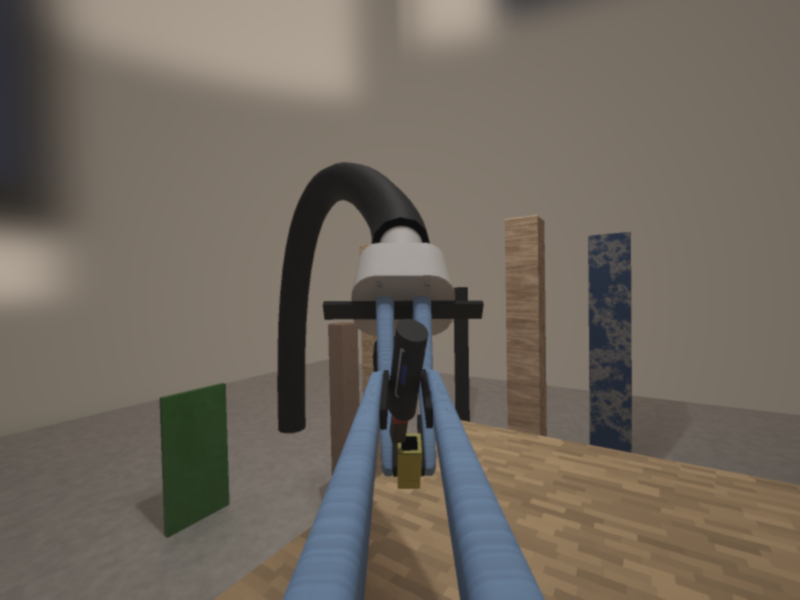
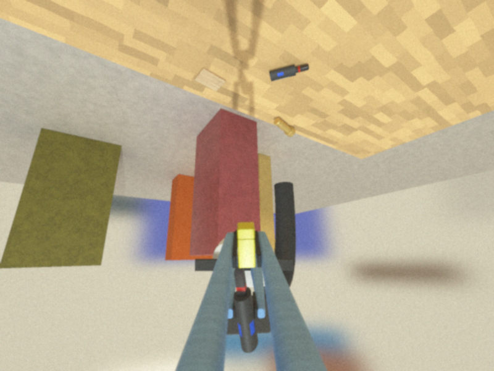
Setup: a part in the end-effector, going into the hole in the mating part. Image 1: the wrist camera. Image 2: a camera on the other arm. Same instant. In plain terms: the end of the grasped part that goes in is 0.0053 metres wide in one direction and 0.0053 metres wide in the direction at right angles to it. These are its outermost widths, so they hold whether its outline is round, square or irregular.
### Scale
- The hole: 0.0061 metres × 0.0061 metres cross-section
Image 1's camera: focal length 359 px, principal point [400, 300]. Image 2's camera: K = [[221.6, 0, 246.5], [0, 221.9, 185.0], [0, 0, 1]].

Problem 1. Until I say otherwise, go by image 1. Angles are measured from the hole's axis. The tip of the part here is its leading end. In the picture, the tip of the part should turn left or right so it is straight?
right
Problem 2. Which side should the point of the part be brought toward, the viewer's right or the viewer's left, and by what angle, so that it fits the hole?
The viewer's right, 6°
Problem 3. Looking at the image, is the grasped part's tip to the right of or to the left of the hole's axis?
left
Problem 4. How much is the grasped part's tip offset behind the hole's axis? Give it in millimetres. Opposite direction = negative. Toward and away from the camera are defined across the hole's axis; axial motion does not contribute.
-0.7
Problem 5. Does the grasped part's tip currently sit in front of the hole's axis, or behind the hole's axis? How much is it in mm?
in front, 0.7 mm
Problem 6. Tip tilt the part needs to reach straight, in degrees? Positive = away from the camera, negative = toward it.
+7°
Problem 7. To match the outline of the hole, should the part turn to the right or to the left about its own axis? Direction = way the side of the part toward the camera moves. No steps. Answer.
left
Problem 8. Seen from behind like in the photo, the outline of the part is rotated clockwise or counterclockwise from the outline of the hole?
counterclockwise
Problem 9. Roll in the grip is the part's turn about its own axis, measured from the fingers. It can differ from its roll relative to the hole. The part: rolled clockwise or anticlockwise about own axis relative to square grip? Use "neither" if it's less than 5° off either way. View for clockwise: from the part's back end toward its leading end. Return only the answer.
anticlockwise
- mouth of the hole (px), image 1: [409, 443]
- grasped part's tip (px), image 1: [396, 439]
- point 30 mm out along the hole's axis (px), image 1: [410, 388]
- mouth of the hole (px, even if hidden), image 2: [246, 263]
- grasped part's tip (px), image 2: [238, 267]
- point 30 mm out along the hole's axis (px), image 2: [248, 306]
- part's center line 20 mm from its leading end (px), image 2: [243, 299]
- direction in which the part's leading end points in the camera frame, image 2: [-0.13, -0.98, -0.11]
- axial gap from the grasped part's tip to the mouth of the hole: 3.2 mm
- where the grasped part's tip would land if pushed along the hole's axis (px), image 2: [238, 263]
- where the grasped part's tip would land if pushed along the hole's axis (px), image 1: [396, 444]
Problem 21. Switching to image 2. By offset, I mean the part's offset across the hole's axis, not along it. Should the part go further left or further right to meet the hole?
right
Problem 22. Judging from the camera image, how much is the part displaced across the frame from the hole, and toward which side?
4.9 mm toward the left
